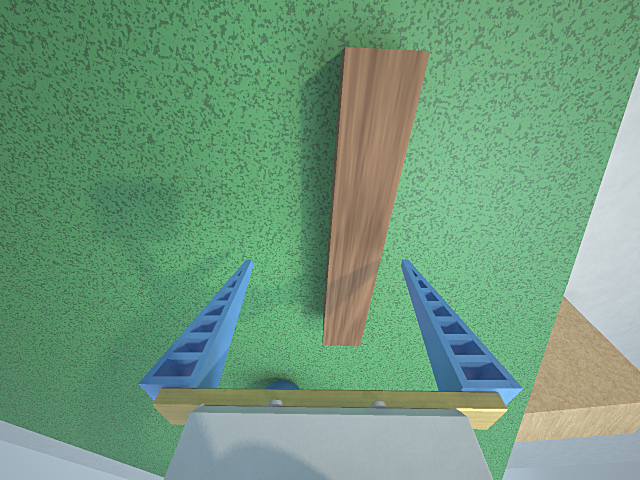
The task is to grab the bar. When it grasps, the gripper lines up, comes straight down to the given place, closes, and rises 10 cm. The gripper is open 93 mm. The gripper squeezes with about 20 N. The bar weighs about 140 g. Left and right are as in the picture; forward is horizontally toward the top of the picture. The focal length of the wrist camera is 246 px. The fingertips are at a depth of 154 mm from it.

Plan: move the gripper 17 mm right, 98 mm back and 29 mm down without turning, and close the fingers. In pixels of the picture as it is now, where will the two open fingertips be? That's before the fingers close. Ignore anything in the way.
(294, 319) and (392, 320)

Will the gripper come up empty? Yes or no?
No
